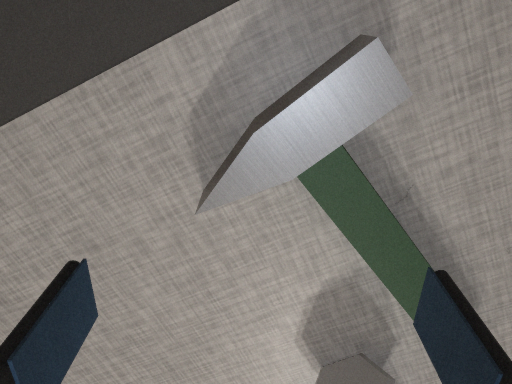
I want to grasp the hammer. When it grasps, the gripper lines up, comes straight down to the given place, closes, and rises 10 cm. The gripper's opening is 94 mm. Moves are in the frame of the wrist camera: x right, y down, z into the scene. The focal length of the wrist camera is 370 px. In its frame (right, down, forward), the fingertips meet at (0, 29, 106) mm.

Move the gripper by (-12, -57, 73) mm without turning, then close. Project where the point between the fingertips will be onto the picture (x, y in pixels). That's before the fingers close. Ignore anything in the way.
(230, 134)

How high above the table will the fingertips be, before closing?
7 mm

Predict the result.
A finger hits the hammer on the way in.

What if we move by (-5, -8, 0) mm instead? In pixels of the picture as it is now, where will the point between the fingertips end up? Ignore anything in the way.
(239, 264)

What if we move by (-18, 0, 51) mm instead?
(212, 259)

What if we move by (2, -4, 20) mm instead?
(262, 263)

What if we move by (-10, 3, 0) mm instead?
(222, 302)
